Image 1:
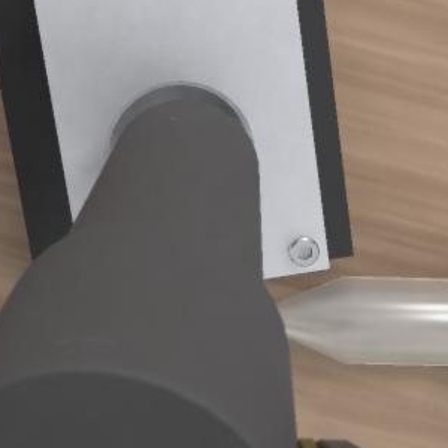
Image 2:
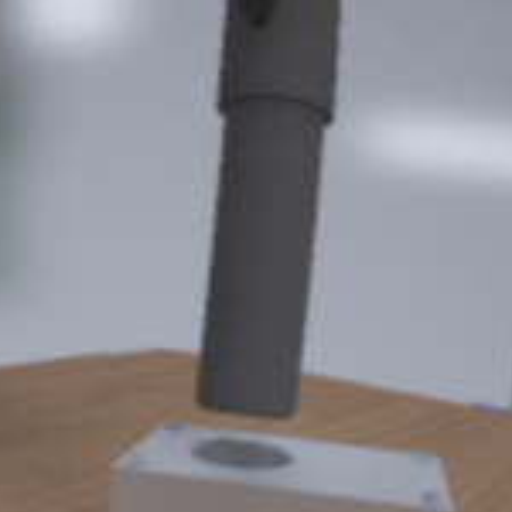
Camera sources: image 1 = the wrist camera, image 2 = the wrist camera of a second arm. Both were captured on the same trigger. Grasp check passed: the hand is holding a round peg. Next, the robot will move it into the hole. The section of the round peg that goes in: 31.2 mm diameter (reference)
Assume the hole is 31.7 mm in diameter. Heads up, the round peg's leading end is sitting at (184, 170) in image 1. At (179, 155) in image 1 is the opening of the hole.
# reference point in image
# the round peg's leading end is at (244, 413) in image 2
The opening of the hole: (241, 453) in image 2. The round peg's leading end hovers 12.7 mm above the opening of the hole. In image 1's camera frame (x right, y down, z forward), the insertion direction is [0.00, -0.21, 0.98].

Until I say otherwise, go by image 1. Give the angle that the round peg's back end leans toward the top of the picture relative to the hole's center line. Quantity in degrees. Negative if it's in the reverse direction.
0
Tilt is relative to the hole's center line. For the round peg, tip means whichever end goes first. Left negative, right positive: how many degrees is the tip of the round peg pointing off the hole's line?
9°
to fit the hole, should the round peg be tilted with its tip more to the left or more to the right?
left
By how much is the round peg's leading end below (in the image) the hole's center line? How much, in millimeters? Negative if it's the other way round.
0.0
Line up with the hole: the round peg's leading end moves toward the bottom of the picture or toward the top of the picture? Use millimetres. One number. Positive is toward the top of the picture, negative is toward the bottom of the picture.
0.0
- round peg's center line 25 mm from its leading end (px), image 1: (177, 203)
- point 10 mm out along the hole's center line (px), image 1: (183, 166)
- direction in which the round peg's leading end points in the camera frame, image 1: [0.16, -0.21, 0.97]
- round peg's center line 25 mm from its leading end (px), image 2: (253, 331)
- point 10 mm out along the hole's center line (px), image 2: (244, 421)
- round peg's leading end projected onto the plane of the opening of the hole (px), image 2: (241, 453)
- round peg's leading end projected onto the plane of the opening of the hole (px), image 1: (179, 155)
